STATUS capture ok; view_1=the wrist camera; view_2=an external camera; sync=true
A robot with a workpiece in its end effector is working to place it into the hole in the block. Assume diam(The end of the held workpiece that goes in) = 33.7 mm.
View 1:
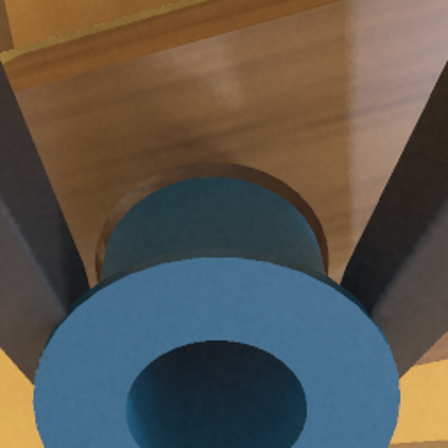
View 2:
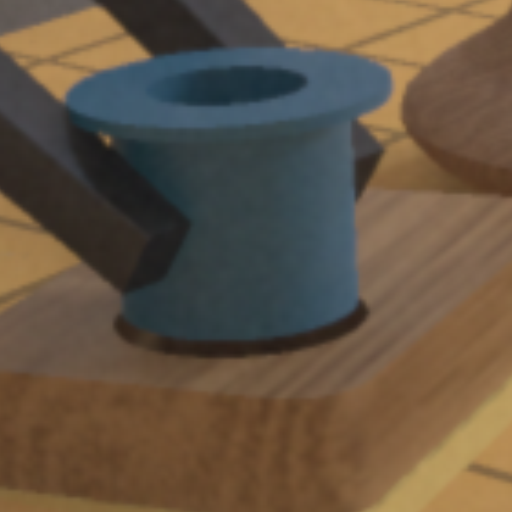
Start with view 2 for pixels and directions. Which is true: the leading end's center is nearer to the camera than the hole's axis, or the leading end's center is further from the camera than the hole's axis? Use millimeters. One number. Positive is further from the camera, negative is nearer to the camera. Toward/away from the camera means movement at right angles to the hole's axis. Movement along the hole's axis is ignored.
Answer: 0.1
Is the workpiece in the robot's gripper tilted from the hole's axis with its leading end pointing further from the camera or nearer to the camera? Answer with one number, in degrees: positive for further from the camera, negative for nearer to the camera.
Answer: 0
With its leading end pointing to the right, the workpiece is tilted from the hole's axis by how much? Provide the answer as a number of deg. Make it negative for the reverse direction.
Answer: 0
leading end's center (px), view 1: (212, 275)
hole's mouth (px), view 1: (211, 268)
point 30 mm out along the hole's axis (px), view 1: (215, 392)
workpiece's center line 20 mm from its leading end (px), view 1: (214, 354)
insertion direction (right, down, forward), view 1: [0.00, -0.54, 0.84]
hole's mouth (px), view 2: (240, 316)
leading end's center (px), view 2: (239, 302)
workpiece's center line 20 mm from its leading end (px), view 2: (231, 167)
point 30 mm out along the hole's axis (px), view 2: (228, 113)
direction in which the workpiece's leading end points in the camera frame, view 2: [0.09, 0.95, 0.30]
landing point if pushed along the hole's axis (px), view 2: (240, 316)
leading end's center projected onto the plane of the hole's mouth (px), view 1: (212, 268)
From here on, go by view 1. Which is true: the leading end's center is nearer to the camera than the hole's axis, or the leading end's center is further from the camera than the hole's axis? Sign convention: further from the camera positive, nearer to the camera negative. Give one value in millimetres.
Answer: 0.0
